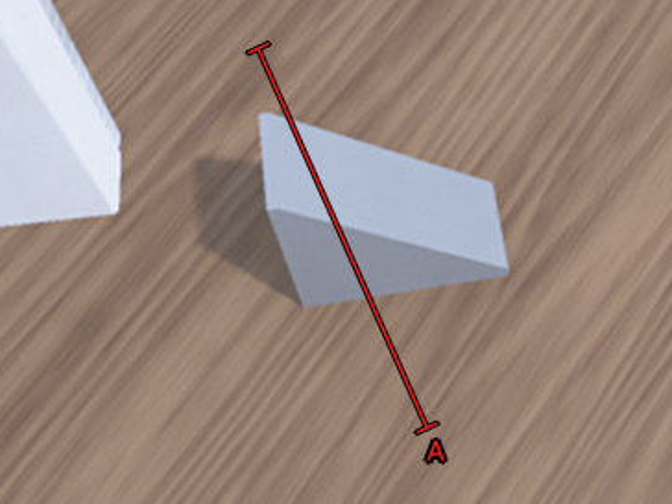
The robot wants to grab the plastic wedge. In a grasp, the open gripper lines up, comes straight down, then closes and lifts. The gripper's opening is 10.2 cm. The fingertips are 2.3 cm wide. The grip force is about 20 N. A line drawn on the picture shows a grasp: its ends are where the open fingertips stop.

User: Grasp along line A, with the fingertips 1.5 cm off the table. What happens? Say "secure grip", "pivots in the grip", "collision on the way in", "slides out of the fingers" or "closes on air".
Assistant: secure grip
